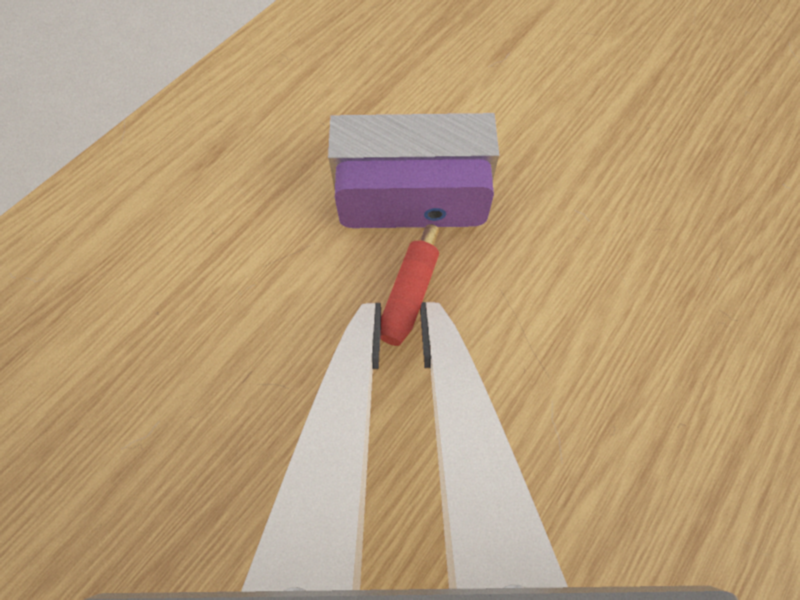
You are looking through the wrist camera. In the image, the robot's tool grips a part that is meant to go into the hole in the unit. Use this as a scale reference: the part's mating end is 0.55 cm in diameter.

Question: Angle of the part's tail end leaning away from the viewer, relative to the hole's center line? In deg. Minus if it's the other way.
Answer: -3

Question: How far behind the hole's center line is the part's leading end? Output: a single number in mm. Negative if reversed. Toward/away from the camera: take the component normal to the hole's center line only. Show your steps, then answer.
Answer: Tip at [432, 227], hole at [435, 214]
Gap along the axis ≈ 5.9 mm
Pushed straight in, it lands at [432, 214]
Its miss has a component of 0.2 px toward the viewer
Scale that way ≈ 1.42 px/mm
Offset = 0.2 / 1.42 = 0.1 mm
=> -0.1

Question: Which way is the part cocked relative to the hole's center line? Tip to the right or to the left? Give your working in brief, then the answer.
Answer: Tip at [432, 227]
50 mm back along its center line: [390, 339]
If it were straight, that would be at [438, 348]
The difference has a component of 46.6 px to the left
At about 2.84 px/mm, that's 46.6 / 2.84 = 16.4 mm
Its tail end leans asin(16.4 / 50) = 19° that way, so its tip points to the right
=> Right

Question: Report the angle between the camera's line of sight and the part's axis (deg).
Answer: 56°

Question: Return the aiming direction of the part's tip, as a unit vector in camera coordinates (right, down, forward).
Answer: [0.32, -0.85, 0.42]

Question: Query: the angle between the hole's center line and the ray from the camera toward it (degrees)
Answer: 56°

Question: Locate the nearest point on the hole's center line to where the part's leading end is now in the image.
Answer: [435, 227]
